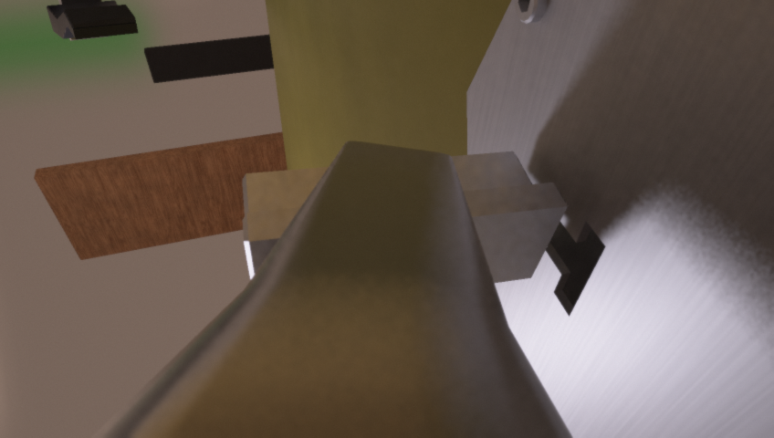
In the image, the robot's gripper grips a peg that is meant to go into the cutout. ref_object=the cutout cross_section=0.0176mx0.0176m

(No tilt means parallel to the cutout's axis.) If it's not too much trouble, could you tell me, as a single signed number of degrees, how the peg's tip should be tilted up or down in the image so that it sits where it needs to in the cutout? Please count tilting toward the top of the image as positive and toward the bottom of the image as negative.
+5°
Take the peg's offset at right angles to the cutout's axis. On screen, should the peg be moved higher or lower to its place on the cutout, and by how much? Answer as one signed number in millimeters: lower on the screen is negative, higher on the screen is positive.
-7 mm
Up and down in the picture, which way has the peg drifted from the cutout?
Up
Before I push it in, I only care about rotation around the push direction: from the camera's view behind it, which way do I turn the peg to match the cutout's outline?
Counterclockwise
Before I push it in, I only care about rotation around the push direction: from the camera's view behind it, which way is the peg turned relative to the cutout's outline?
Clockwise
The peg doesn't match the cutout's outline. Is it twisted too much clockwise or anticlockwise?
clockwise
